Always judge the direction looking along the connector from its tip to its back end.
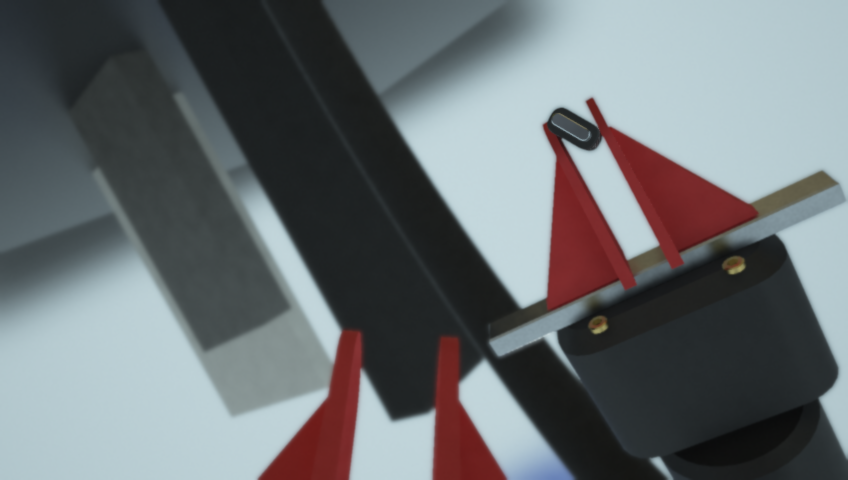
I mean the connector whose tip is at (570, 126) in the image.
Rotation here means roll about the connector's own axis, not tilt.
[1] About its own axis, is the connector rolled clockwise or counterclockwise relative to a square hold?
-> counterclockwise
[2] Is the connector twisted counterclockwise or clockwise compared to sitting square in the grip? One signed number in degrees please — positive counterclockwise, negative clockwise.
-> 31
